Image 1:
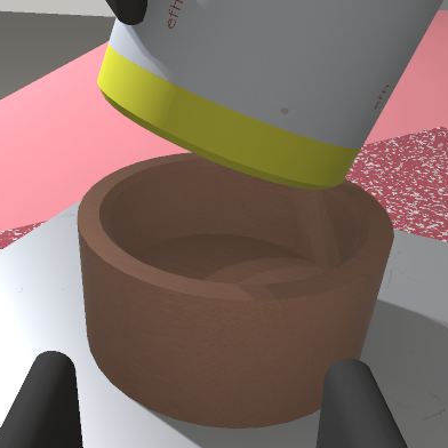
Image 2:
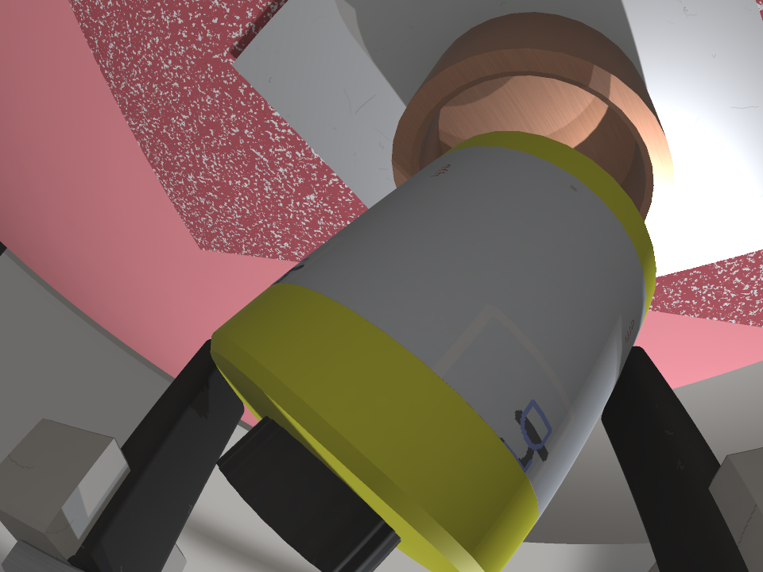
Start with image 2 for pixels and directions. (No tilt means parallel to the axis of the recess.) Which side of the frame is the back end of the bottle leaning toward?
Left
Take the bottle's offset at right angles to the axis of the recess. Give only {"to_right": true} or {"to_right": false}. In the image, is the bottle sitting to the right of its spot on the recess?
{"to_right": true}
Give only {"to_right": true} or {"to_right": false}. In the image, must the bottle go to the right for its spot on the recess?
{"to_right": false}
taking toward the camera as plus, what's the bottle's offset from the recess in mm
-3.8 mm
